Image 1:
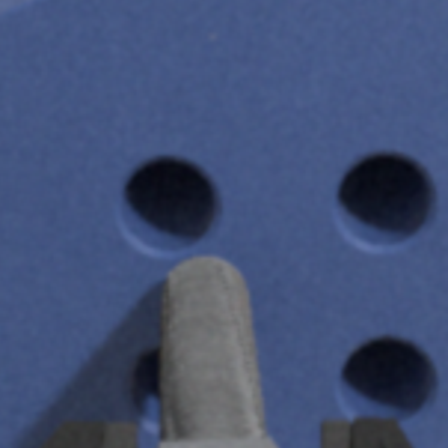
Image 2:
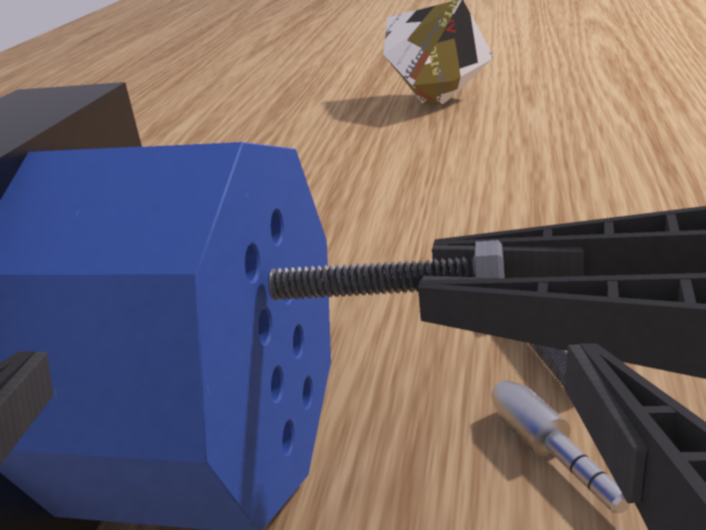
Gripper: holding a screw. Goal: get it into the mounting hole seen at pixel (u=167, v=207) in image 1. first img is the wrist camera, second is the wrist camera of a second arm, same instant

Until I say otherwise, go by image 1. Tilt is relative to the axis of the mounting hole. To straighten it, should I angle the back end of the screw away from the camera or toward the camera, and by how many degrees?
Away from the camera, 2 degrees
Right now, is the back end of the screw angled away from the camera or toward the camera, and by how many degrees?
Toward the camera, 2 degrees
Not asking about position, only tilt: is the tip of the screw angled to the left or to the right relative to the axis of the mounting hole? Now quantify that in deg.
3° left
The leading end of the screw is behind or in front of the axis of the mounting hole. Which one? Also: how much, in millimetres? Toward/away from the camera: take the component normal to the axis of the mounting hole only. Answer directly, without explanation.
6.9 mm behind
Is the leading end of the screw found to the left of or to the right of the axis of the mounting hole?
right
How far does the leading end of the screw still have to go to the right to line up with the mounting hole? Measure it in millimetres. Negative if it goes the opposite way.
-4.4
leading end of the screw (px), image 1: x=204, y=296
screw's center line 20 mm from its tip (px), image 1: x=209, y=373
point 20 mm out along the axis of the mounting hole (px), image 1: x=154, y=281
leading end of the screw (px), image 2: x=272, y=284
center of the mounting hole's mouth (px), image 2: x=252, y=263
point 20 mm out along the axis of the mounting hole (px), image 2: x=334, y=262
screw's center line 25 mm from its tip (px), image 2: x=373, y=278
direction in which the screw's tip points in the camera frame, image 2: [-0.98, 0.06, 0.21]
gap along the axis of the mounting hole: 2.6 mm
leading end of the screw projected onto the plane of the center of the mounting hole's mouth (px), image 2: x=262, y=284
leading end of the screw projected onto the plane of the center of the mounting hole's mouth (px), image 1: x=205, y=286
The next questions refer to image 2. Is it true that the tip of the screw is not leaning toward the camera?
No
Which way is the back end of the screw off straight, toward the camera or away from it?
Away from the camera, by 2°.
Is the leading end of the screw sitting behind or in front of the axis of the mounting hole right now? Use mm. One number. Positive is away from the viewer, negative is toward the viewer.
6.4
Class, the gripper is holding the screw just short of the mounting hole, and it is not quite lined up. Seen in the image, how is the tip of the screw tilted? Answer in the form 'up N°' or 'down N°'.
down 3°
